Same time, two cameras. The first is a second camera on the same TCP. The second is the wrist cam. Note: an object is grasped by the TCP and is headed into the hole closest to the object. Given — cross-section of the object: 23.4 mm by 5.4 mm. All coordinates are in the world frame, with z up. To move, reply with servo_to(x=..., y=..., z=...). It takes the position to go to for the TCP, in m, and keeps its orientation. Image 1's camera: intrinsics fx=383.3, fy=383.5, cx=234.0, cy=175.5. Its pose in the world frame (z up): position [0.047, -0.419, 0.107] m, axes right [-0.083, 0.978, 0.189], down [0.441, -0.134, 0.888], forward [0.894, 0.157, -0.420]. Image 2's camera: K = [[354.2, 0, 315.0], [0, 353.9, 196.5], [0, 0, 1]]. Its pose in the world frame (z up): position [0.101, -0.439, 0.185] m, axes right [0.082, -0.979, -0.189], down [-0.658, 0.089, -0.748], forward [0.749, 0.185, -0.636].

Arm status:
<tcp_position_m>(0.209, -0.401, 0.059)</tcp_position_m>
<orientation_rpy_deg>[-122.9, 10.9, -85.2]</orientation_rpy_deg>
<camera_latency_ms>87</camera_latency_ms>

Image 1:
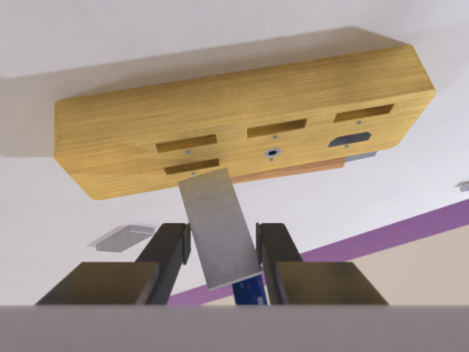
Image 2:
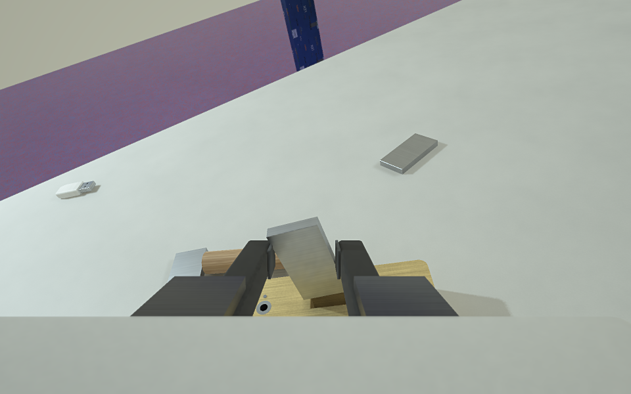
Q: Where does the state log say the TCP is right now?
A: (0.209, -0.401, 0.059)
